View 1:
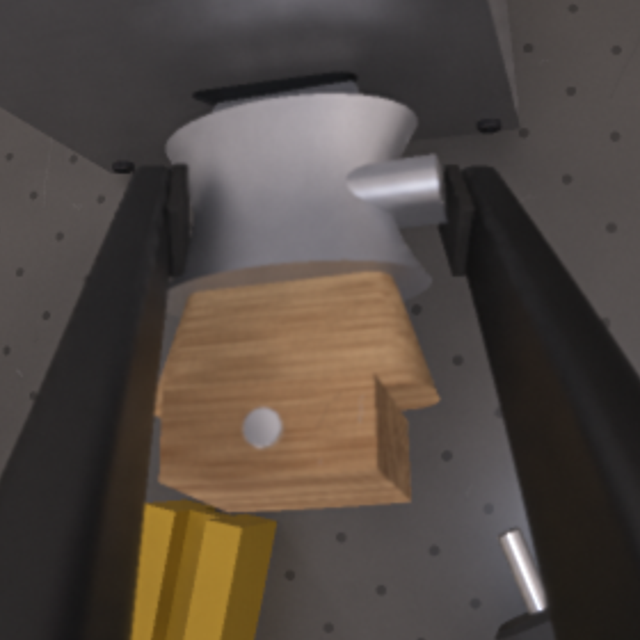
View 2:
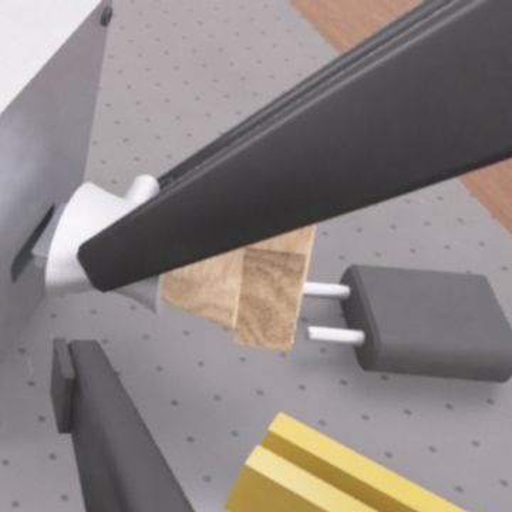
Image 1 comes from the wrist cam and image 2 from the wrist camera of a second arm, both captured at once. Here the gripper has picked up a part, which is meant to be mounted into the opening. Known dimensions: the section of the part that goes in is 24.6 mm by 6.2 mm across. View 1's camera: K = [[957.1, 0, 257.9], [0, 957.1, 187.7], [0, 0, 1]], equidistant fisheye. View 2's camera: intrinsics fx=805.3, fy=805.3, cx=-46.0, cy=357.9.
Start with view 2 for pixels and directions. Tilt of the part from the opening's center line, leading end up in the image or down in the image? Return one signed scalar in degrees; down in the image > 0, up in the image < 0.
11
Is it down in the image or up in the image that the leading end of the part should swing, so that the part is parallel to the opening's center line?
up
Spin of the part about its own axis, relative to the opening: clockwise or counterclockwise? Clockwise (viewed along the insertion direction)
clockwise
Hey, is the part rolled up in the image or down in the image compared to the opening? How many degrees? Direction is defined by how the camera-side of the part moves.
up, 2°
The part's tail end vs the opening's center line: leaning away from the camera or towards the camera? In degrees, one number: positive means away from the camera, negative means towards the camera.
-5
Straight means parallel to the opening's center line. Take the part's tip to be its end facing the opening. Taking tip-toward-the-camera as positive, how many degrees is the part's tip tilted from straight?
-5 degrees
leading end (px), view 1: (288, 101)
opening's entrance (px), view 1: (277, 92)
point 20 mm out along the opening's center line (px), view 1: (279, 206)
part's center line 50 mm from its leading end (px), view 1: (292, 398)
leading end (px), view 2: (47, 236)
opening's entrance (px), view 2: (32, 245)
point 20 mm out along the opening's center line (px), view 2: (103, 269)
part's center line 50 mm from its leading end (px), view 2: (244, 260)
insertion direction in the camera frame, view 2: [-0.89, -0.35, 0.30]
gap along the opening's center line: 3 mm
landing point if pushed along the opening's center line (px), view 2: (37, 232)
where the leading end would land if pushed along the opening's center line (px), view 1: (288, 85)
